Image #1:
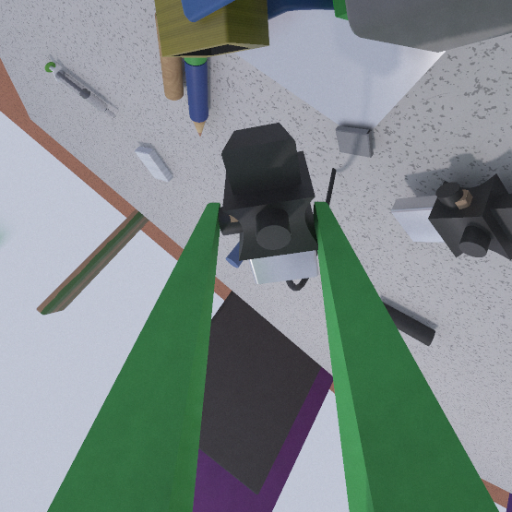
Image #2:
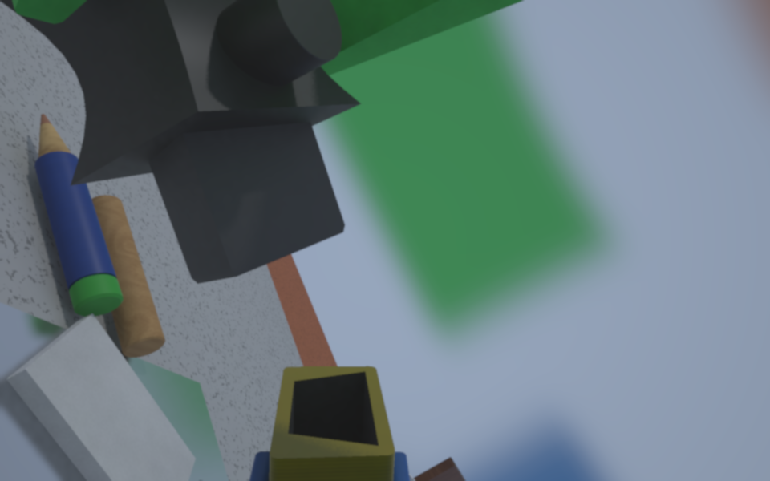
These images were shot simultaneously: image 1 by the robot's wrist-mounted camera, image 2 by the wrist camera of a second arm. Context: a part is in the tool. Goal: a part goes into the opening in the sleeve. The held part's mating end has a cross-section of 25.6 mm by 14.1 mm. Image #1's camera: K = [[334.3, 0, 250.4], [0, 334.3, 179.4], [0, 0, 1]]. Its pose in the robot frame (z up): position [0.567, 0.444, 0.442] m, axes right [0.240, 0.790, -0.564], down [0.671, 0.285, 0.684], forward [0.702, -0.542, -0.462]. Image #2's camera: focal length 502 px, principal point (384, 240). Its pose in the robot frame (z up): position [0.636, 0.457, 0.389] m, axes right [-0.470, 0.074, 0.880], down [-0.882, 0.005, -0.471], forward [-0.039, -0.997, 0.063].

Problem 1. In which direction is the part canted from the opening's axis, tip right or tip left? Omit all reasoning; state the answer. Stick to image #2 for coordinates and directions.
right
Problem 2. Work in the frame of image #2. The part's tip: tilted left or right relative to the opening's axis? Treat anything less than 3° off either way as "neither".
right
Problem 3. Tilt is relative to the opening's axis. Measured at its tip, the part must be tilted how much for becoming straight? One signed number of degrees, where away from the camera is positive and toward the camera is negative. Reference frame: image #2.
+9°
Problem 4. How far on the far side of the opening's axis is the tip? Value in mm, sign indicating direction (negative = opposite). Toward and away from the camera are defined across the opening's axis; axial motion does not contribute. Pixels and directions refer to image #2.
-5.3
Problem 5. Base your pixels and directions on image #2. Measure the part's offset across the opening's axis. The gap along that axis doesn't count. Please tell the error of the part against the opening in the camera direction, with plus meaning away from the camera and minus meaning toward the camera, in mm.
-5.3 mm
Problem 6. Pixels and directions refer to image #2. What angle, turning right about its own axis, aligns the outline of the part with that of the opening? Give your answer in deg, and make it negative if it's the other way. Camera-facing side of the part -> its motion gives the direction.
38
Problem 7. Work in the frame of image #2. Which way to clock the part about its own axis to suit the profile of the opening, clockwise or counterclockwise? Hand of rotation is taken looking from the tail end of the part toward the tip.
counterclockwise
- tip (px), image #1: (256, 135)
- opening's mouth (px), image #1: (214, 51)
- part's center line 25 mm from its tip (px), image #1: (268, 190)
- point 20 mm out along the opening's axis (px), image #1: (220, 115)
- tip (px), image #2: (266, 259)
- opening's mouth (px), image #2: (331, 404)
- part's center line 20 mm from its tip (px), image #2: (223, 137)
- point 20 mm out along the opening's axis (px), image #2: (335, 299)
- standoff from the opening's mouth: 28.3 mm
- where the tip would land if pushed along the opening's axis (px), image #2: (266, 422)
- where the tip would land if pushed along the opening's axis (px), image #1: (250, 50)
